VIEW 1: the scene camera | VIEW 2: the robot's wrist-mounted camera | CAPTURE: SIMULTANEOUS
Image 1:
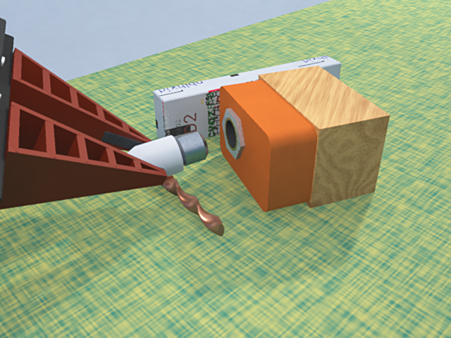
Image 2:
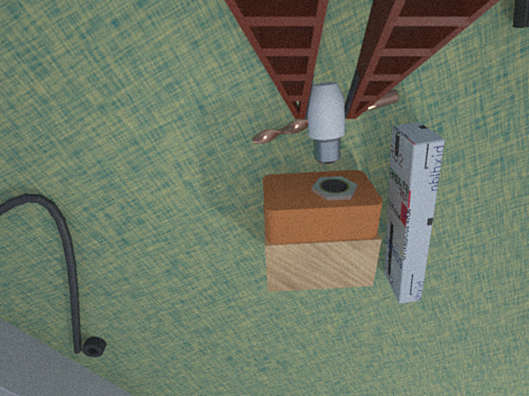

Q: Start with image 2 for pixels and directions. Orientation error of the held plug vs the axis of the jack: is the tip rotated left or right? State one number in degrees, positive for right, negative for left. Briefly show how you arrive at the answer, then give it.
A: Tip at [327, 160]
30 mm back along its center line: [325, 101]
If it were straight, that would be at [330, 102]
The difference has a component of 5.6 px left
At about 2.14 px/mm, that's 5.6 / 2.14 = 2.6 mm
Its back end leans asin(2.6 / 30) = 5° that way, so its tip points right
=> 5
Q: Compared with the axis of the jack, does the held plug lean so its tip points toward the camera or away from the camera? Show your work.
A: If it were straight, the held plug would be seen about 65° from end-on
It's seen about 70° from end-on
Its back end leans 70 - 65 = 5° away from the camera, so its tip points toward the camera
=> toward
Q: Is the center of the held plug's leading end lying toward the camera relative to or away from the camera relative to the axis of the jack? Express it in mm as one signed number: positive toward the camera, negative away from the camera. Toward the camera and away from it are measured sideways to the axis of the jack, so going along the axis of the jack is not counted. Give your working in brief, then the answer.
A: Image 2: tip at [327, 160], jack at [334, 185]
Image 1: tip at [204, 144], jack at [230, 134]
Let g be the gap along the axis, d the offset away from image 2's camera, and s the offset to the right in image 2
s ≈ -4.7 mm
In image 2 it looks 12.8 mm out along the axis: 0.87 g + 0.48 d + 0.01 s = 12.8
In image 1 it looks 2.5 mm across the axis (down is positive): 0.71 d - 0.71 s = 2.5
Solving: g = 15.4 mm, d = -1.2 mm
=> 1.2
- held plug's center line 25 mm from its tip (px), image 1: [153, 160]
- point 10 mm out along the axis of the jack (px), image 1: [211, 137]
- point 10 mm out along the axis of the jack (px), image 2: [335, 169]
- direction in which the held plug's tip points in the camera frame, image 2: [0.12, 0.89, 0.44]
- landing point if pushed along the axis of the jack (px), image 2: [325, 186]
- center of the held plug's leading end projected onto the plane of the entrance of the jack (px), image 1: [234, 138]
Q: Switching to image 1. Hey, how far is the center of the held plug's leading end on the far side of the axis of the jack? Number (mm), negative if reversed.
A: -4.2
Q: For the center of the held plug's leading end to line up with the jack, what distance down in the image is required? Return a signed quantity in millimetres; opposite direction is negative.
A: -2.5
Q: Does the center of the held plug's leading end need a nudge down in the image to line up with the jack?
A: no
